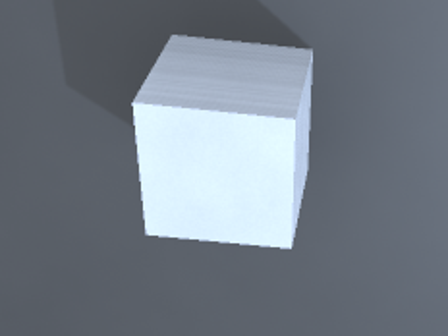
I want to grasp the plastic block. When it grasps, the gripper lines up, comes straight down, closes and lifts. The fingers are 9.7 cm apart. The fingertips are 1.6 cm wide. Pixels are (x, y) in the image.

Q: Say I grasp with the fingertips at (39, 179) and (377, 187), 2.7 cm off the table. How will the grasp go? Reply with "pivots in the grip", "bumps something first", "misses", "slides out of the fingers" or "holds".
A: holds
